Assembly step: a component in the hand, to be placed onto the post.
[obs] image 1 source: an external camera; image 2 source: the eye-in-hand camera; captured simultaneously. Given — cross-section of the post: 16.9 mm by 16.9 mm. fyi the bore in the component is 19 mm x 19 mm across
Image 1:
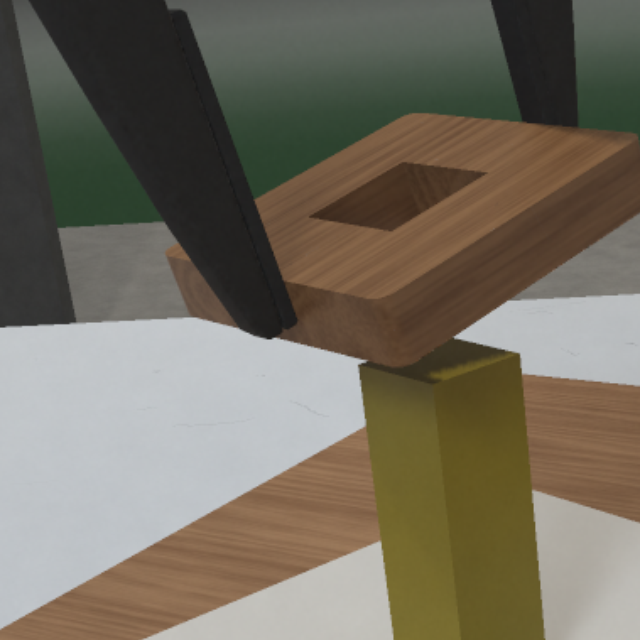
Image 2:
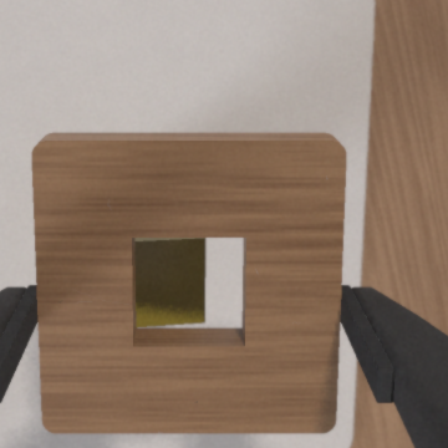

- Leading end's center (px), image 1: (417, 259)
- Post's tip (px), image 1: (438, 359)
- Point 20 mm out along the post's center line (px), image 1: (424, 223)
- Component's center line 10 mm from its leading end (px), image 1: (397, 195)
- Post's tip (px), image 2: (162, 283)
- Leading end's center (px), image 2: (189, 277)
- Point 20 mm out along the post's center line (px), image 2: (186, 314)
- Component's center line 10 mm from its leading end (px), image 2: (189, 292)
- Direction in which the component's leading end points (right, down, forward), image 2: [0.00, -0.26, 0.96]
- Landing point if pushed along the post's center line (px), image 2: (172, 258)
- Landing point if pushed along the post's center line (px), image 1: (427, 350)
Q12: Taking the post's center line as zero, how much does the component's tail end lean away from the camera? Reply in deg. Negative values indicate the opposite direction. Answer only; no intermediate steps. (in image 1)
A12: -8
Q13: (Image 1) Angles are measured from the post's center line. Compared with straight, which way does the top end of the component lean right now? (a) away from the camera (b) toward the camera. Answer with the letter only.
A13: b
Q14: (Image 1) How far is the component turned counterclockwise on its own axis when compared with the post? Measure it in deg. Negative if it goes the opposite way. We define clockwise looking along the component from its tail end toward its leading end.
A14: 0
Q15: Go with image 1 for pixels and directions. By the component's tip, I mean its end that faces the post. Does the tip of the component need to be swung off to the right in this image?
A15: No.
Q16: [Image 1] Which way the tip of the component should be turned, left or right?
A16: It should be turned to the left.
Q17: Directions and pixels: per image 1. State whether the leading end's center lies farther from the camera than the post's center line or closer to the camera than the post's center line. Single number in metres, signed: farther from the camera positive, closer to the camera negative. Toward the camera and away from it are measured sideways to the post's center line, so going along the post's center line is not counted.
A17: 0.0050
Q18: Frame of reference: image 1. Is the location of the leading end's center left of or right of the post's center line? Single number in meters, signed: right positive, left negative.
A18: -0.0015
